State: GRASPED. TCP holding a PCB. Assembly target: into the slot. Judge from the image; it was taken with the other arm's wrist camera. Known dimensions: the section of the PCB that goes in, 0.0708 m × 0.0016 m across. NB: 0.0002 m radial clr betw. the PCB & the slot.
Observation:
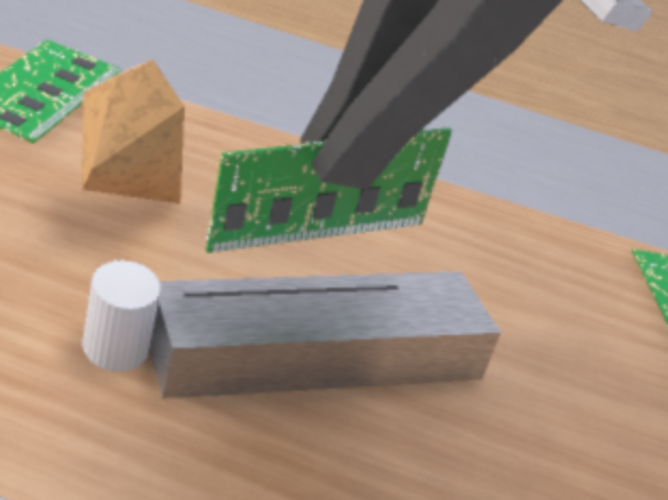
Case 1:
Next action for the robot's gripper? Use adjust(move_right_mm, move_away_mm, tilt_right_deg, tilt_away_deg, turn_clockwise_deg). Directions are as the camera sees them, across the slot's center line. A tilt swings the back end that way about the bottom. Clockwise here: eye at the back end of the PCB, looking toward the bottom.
adjust(-2.2, -4.9, 1, 8, 3)
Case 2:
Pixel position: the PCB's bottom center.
[316, 237]
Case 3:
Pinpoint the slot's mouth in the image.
[293, 291]
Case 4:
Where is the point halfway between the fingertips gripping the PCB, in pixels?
[333, 164]
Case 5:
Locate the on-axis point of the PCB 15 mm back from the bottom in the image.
[324, 202]
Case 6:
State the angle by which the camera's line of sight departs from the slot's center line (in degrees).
50
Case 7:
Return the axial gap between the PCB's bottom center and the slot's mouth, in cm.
1.88
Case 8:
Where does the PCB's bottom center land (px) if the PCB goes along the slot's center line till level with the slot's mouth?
[303, 283]
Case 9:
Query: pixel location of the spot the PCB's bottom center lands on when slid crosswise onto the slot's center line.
[306, 244]
